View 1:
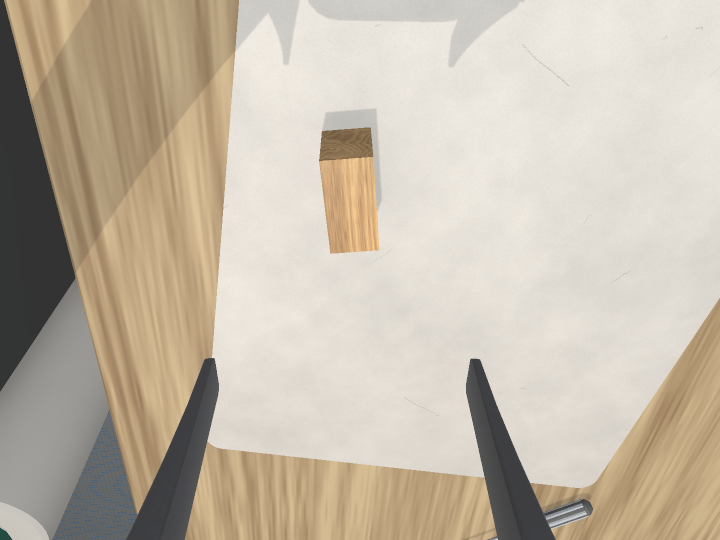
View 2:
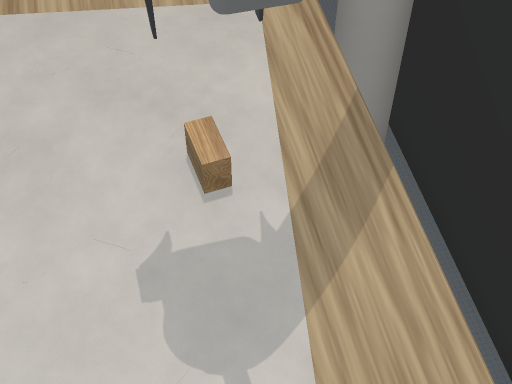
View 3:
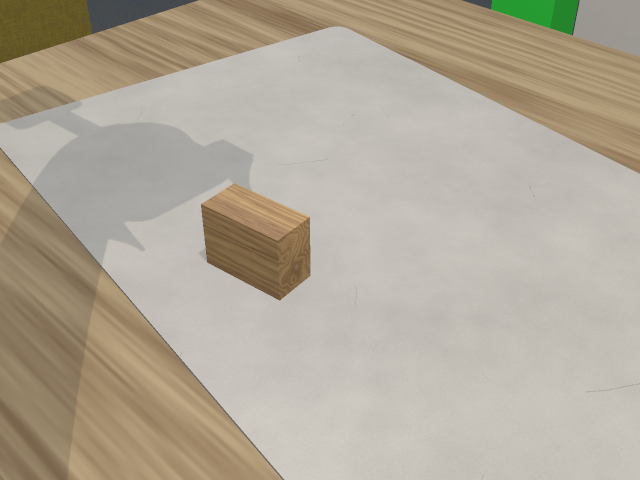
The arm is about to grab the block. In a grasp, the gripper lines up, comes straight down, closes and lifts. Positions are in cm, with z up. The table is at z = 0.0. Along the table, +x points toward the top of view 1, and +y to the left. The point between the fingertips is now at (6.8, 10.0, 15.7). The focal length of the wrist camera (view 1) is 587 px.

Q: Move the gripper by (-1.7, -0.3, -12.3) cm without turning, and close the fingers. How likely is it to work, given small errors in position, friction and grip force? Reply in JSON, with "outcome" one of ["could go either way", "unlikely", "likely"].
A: {"outcome": "could go either way"}
